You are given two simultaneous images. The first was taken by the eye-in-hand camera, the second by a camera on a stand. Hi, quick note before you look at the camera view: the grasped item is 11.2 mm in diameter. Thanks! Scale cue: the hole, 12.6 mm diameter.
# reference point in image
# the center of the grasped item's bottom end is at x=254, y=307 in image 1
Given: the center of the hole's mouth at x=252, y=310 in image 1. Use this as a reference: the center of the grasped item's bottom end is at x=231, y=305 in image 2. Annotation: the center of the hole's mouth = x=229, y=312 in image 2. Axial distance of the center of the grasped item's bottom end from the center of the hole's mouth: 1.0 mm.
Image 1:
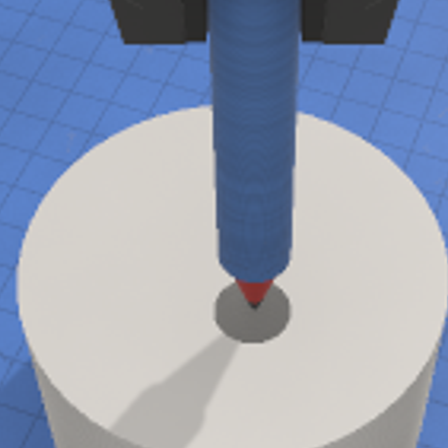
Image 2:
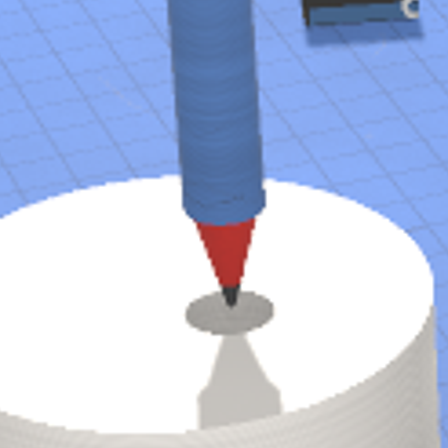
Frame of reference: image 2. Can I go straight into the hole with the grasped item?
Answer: Yes. It's lined up and straight, so push it straight in.
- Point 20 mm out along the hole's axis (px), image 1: x=252, y=238
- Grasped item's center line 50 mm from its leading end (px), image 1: x=254, y=99
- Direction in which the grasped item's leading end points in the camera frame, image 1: [0.00, 0.59, 0.81]
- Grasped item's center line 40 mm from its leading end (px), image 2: x=212, y=39
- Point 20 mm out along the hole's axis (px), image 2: x=220, y=182
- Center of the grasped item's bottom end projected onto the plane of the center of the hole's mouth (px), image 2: x=232, y=311
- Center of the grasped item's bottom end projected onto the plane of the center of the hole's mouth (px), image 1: x=254, y=310
